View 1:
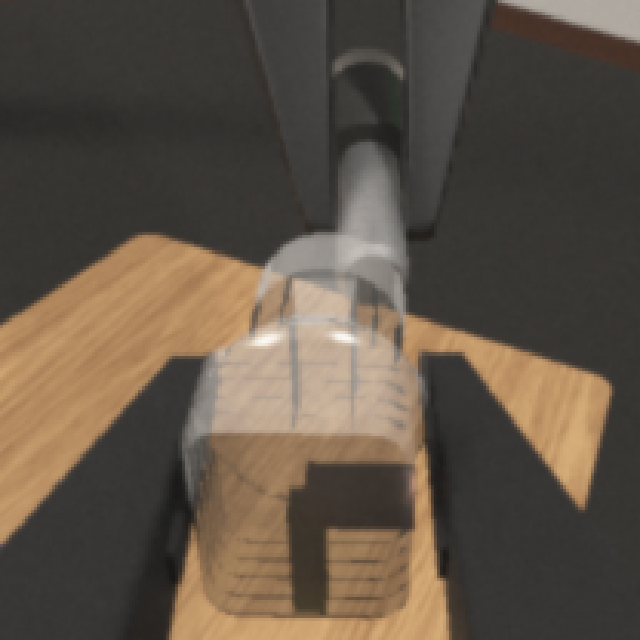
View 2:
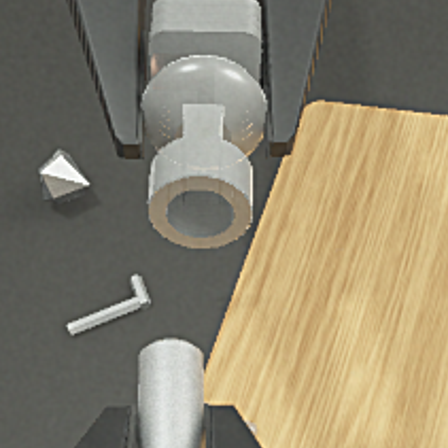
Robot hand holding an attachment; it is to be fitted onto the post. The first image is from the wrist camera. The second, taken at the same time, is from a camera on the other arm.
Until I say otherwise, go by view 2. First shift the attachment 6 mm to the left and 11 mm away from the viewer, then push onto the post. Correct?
Not yet. Tilt the attachment's rear end 3° to the left, pivoting on its leading end. Then make that move, and push it straight on.
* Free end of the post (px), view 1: [372, 280]
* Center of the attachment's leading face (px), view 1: [331, 297]
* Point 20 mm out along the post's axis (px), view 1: [374, 351]
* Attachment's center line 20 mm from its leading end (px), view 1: [320, 385]
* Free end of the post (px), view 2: [171, 352]
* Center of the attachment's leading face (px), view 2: [200, 214]
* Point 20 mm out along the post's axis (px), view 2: [171, 266]
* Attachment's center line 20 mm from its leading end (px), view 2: [203, 137]
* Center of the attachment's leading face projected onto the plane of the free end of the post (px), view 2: [202, 317]
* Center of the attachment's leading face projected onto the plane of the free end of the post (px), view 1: [334, 217]

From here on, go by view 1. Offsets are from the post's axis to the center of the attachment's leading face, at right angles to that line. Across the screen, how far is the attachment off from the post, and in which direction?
6 mm to the left

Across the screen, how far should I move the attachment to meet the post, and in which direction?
6 mm to the right
